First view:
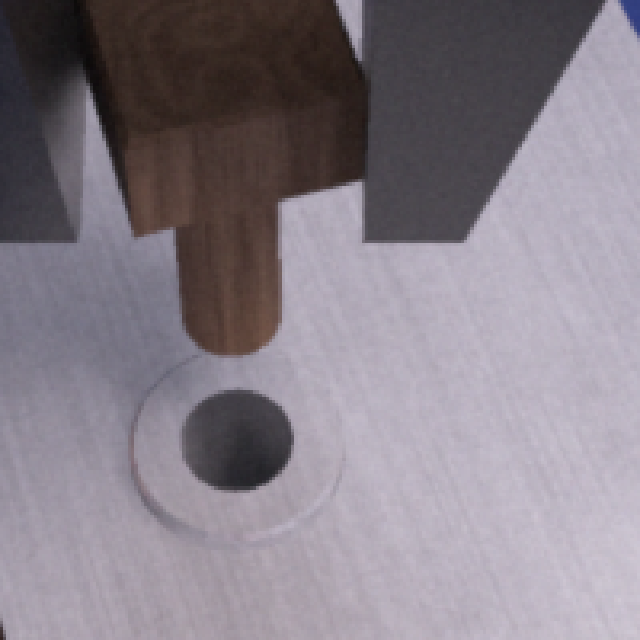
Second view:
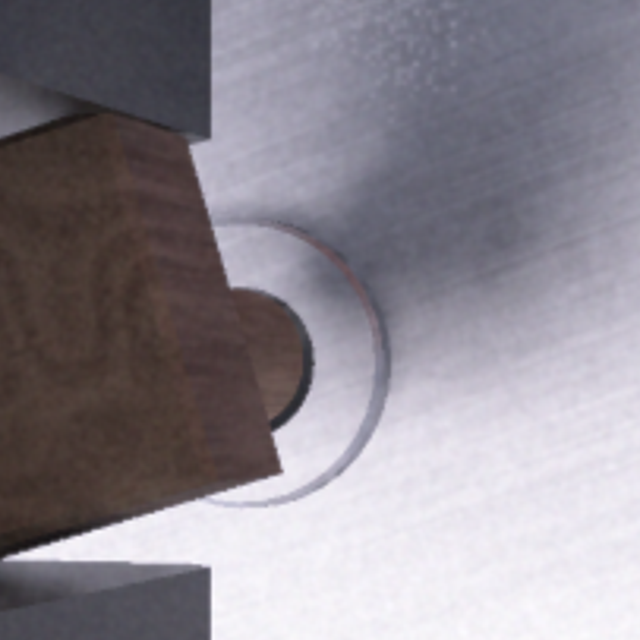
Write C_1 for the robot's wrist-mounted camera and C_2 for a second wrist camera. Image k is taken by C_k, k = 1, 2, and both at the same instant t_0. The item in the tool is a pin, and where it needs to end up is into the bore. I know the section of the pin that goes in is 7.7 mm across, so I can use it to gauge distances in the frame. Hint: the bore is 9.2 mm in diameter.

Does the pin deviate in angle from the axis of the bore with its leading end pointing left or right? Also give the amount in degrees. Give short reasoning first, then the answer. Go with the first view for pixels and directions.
Leading end at (232, 313)
30 mm back along its center line: (218, 84)
If it were straight, that would be at (217, 88)
The difference has a component of 0.8 px right
At about 15.12 px/mm, that's 0.8 / 15.12 = 0.1 mm
Its tail end leans asin(0.1 / 30) = 0° that way
Answer: 0°

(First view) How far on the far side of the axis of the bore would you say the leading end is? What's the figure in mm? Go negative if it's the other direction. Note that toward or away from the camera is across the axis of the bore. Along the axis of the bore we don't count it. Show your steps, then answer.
The first view: leading end at (232, 313), bore at (237, 440)
The second view: leading end at (234, 359), bore at (240, 363)
Let g be the gap along the axis, d the offset away from the first view's camera, and s the offset to the right in the first view
s ≈ 0.3 mm
In the first view it looks 9.6 mm out along the axis: 0.45 g + 0.89 d = 9.6
In the second view it looks 0.3 mm out along the axis: 0.29 g - 0.95 d - 0.12 s = 0.3
Solving: g = 13.7 mm, d = 3.8 mm
Answer: +3.8
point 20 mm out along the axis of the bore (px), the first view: (228, 317)
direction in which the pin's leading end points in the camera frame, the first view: [0.00, 0.56, 0.83]
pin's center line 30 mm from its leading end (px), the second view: (40, 350)
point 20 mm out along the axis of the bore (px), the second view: (130, 358)
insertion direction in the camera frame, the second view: [0.21, 0.00, 0.98]
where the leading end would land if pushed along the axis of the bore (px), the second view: (302, 362)
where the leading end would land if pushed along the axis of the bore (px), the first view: (237, 397)

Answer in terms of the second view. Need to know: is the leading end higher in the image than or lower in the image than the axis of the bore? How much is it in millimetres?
higher, 0.2 mm

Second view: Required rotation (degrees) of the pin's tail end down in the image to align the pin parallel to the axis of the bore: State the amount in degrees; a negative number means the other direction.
0
